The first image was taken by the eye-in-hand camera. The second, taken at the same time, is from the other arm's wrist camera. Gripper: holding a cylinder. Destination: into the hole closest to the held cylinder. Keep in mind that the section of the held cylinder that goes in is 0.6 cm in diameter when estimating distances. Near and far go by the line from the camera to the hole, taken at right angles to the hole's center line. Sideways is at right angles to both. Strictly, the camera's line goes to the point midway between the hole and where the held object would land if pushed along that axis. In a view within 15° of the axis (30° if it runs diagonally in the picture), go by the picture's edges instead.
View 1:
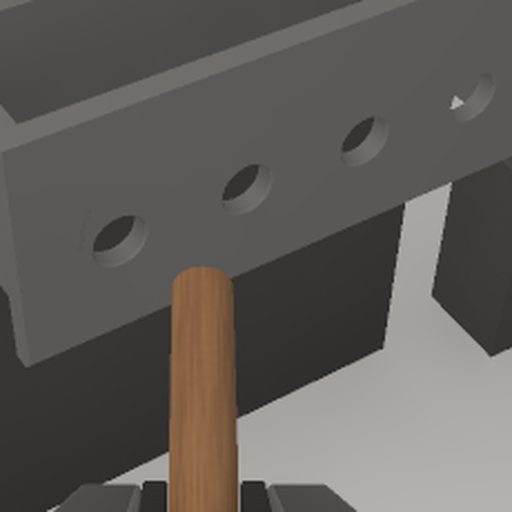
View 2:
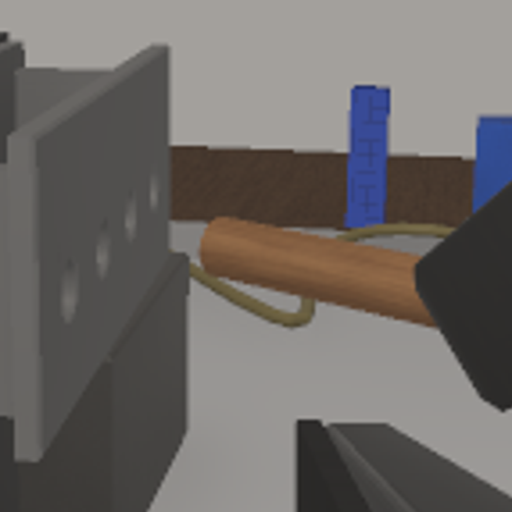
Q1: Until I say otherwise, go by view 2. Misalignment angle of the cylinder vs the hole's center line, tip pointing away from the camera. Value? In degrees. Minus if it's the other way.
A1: 31

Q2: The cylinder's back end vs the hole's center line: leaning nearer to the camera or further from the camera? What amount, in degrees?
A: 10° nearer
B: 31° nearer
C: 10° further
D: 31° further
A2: B

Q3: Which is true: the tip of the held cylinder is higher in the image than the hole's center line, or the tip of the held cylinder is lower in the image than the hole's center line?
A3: higher

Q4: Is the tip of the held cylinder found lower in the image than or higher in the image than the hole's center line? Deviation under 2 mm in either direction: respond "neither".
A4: higher

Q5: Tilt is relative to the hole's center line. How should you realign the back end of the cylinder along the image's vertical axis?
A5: Tilt it up

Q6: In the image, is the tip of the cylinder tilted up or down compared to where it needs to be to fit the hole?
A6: up
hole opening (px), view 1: [120, 241]
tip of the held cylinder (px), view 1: [202, 288]
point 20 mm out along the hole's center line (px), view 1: [220, 360]
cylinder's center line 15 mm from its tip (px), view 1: [203, 406]
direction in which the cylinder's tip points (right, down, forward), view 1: [0.00, -0.71, 0.71]
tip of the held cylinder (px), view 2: [218, 246]
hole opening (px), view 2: [70, 289]
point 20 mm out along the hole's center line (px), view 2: [269, 299]
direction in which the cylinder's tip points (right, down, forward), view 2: [-0.74, -0.16, 0.65]
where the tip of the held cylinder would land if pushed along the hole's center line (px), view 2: [72, 239]
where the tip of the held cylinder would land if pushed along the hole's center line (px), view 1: [128, 203]
